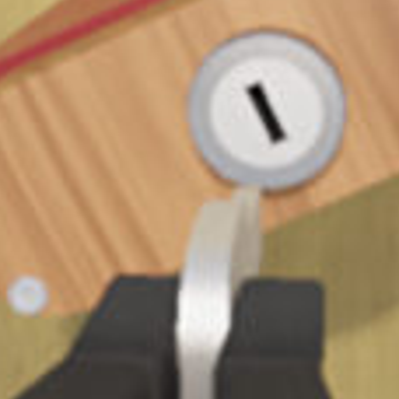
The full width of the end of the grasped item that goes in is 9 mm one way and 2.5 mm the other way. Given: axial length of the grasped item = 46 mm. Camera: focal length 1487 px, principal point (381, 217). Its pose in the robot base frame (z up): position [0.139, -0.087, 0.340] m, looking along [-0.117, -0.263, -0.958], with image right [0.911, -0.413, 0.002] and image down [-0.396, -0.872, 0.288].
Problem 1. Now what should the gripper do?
Tilt the grasped item's back end 2° toward the top of the picture, pivoting on its tip. Twist it 26° anticlockwise, as seen from its back end. Move the grasped item 1.1 mm to the left and 2.6 mm toward the top of the picture. Then guide it straight in.
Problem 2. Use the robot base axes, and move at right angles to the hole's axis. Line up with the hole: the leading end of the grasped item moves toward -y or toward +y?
+y
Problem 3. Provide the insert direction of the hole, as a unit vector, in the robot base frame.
[0.00, 0.00, -1.00]
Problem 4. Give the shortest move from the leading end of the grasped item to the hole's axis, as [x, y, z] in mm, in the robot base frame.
[0.1, 2.8, 0.0]
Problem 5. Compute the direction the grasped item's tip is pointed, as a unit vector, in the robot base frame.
[0.02, 0.04, -1.00]
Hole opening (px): (266, 113)
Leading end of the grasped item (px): (250, 218)
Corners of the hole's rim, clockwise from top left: (242, 87), (260, 78), (289, 139), (271, 147)
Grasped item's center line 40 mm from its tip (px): (211, 372)
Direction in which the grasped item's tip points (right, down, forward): [0.00, -0.33, 0.95]
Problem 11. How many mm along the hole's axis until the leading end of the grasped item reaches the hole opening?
Hard to tell from nearly end-on: roughly 31 to 53 mm. A side view would help.
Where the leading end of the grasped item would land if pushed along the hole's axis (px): (274, 132)
